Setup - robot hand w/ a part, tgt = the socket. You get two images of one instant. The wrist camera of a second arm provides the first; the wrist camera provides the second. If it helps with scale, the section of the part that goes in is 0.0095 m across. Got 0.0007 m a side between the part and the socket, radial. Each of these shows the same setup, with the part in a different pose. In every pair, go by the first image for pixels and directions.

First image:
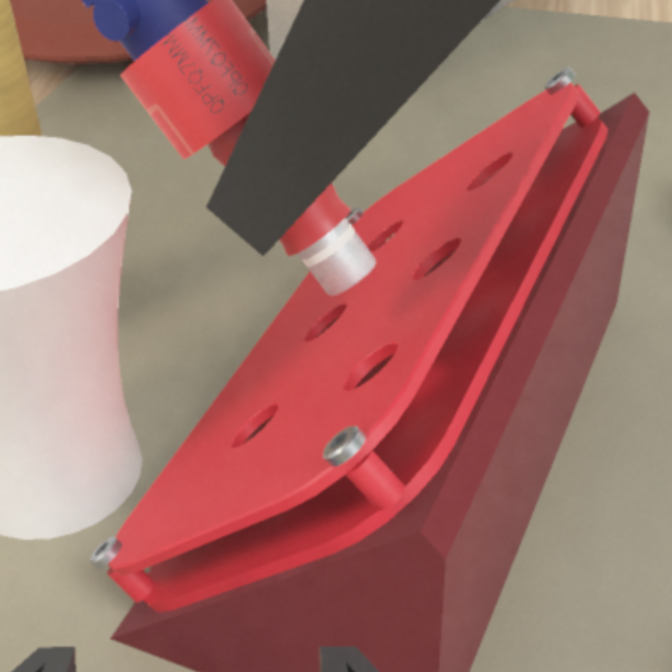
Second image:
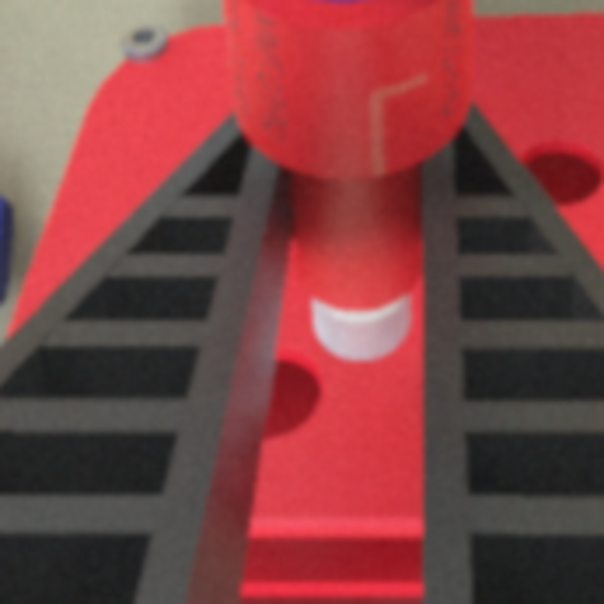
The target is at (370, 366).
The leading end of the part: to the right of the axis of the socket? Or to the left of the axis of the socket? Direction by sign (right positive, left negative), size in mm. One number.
7.1
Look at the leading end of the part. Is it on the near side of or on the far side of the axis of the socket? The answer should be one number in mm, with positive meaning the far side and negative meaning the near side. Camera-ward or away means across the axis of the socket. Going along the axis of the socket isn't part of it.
7.7
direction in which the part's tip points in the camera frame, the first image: [0.60, 0.77, 0.22]

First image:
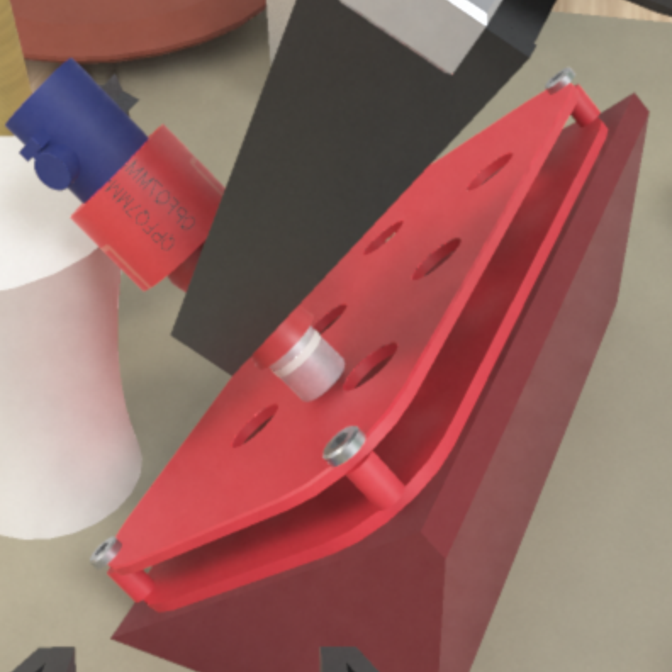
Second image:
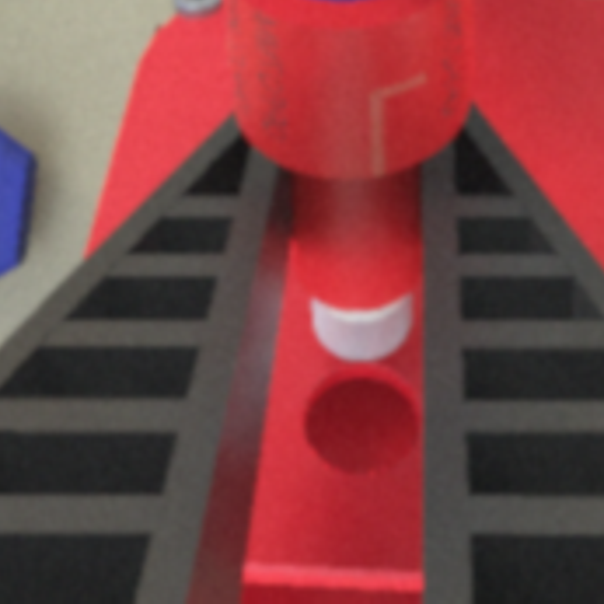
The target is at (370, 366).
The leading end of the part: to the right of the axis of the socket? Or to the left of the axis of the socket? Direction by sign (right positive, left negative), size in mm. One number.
-7.1
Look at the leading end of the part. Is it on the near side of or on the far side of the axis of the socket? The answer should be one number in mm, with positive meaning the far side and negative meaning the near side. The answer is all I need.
5.9
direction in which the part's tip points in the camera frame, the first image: [0.69, 0.68, 0.23]

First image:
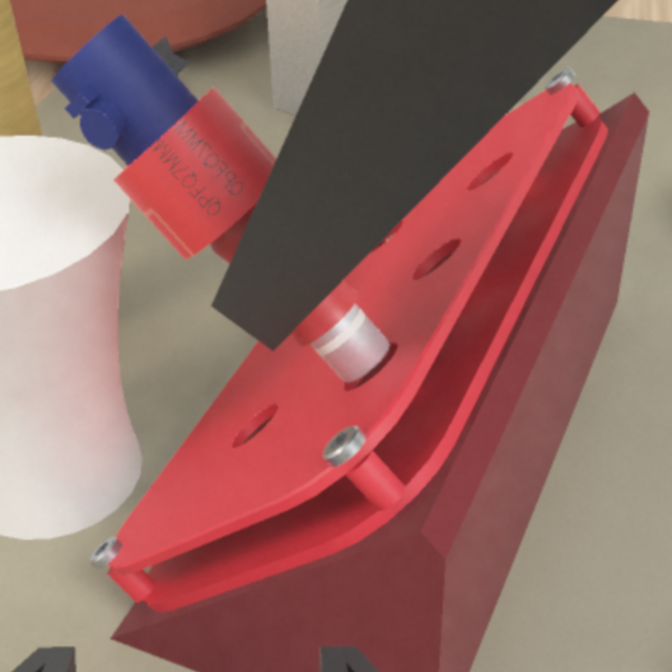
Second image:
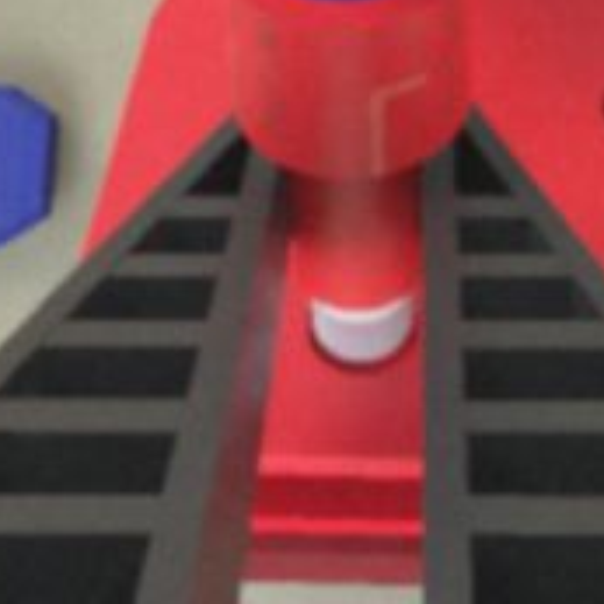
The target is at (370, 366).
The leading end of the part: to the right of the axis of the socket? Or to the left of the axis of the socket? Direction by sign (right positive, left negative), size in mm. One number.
0.0
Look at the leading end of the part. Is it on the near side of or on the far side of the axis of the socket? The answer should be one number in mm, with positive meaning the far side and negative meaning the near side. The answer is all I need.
0.0
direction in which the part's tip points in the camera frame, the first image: [0.66, 0.72, 0.22]

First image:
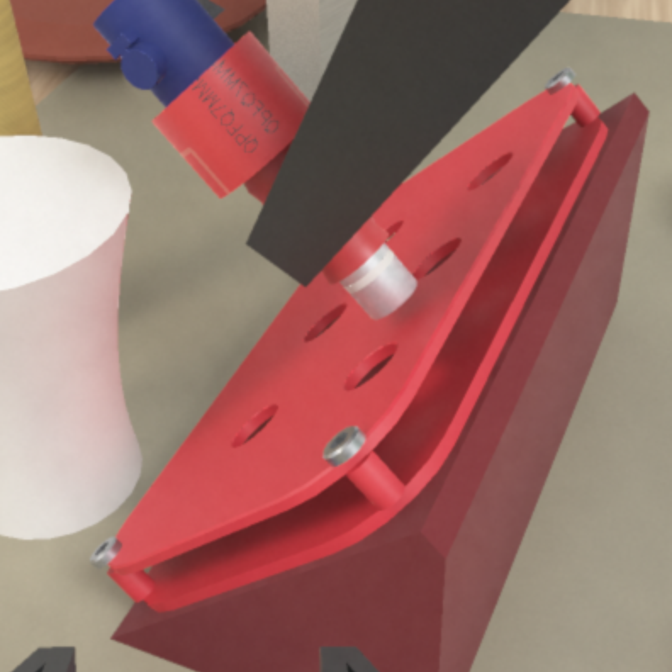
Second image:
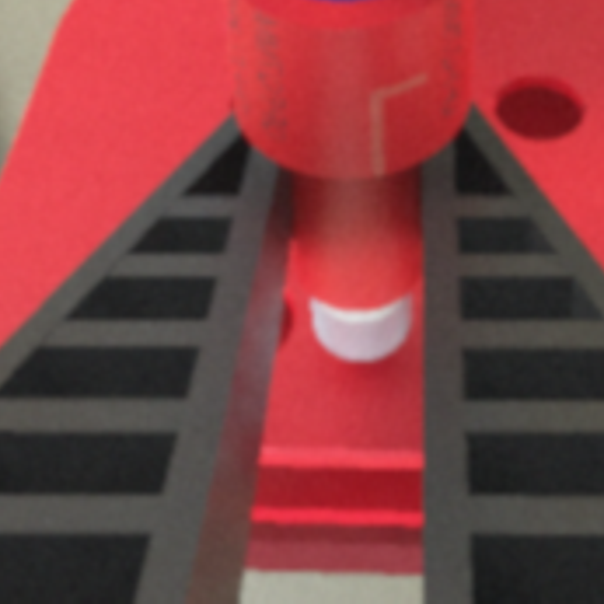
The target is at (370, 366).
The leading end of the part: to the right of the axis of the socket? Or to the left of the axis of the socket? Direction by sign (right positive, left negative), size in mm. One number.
9.9
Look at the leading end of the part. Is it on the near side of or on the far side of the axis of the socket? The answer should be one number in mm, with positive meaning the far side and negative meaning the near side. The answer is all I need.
8.0
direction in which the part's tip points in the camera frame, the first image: [0.66, 0.72, 0.22]

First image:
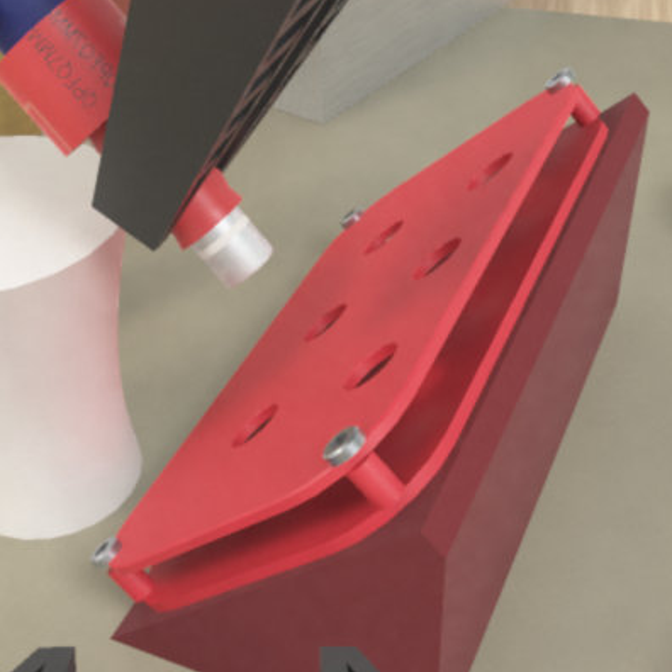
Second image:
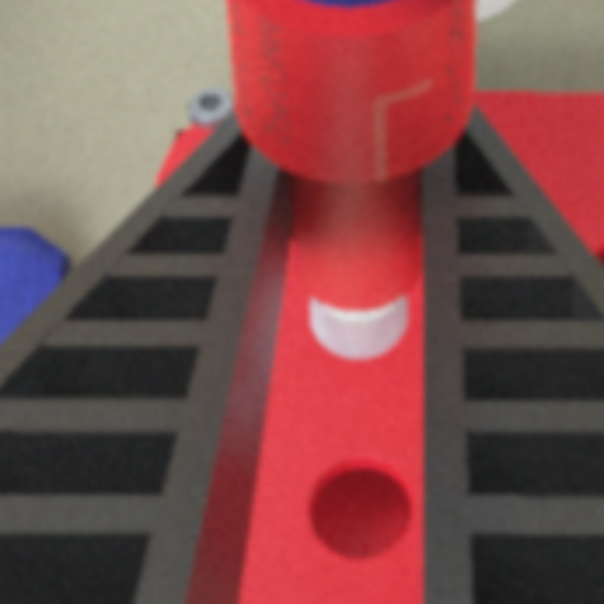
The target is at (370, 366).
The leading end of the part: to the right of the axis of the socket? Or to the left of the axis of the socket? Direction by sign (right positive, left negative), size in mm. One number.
-3.7
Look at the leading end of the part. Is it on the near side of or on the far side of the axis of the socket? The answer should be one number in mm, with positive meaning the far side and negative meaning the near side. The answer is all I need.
3.8
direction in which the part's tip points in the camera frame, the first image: [0.65, 0.73, 0.22]

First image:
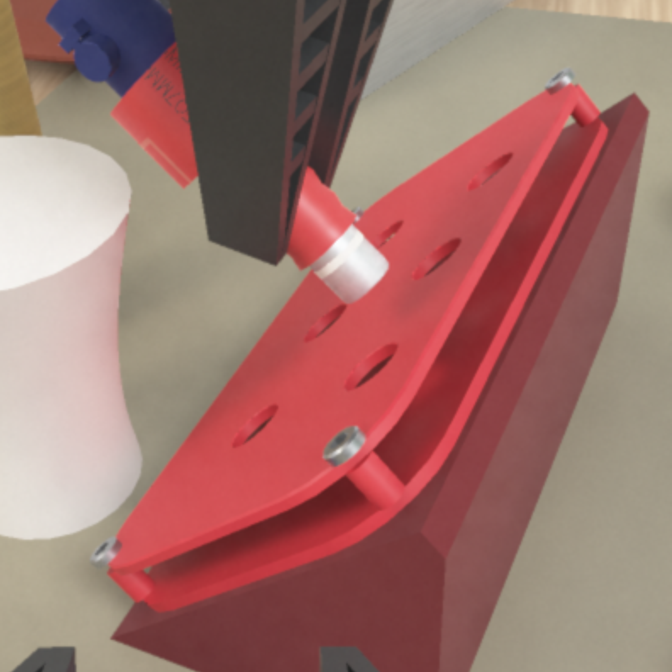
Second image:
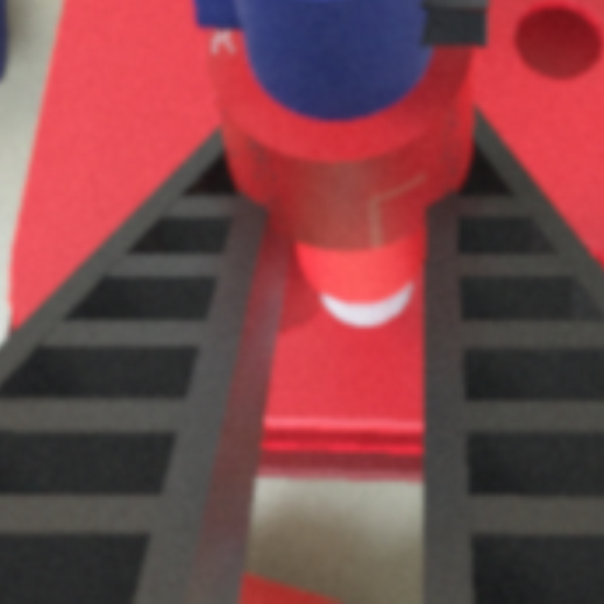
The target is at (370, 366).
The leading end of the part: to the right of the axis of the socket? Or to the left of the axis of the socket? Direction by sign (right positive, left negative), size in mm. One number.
8.3
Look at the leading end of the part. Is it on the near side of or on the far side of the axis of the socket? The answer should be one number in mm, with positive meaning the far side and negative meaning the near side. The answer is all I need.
6.0
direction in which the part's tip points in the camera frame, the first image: [0.70, 0.69, 0.18]
